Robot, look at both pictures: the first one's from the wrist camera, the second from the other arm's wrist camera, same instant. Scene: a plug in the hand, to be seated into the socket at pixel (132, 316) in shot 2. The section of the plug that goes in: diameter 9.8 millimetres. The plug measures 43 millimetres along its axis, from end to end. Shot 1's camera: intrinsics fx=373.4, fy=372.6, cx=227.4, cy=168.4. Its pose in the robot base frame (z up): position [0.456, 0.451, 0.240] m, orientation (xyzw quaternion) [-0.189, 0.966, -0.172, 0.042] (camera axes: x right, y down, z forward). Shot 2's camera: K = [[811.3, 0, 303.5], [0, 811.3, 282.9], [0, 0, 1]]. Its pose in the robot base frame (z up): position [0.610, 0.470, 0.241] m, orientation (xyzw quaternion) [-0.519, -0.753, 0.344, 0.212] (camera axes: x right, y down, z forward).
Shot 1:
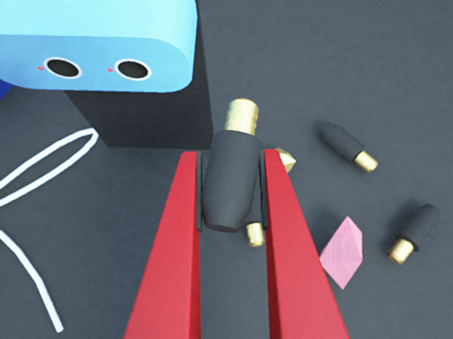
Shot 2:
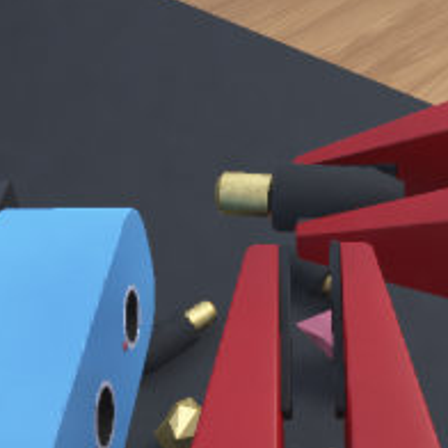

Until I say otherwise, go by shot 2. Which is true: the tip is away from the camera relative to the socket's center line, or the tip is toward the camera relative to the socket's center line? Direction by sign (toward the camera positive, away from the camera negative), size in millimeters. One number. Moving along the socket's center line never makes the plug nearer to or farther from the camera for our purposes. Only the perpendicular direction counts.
-29.4

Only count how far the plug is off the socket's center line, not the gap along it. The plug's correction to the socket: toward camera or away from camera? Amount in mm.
Toward camera, 29.4 mm.

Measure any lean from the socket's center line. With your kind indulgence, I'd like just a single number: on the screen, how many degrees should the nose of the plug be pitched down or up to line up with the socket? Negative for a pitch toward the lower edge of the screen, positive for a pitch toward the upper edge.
-5°

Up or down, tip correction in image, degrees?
Down 5°

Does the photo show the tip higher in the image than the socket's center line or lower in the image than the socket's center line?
Higher

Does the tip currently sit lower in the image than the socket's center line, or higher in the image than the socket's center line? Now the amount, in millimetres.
Higher, 26.3 mm

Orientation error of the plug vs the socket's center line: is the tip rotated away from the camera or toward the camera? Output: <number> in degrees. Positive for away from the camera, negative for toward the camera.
6

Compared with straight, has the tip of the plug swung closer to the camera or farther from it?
farther
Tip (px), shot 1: (244, 103)
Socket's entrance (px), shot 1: (133, 70)
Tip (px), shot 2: (218, 192)
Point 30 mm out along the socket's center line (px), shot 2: (283, 315)
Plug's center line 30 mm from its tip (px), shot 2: (347, 201)
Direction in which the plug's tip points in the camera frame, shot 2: [-0.99, -0.08, 0.15]
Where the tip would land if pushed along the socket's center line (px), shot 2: (162, 193)
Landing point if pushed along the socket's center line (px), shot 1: (245, 70)

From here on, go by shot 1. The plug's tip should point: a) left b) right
a
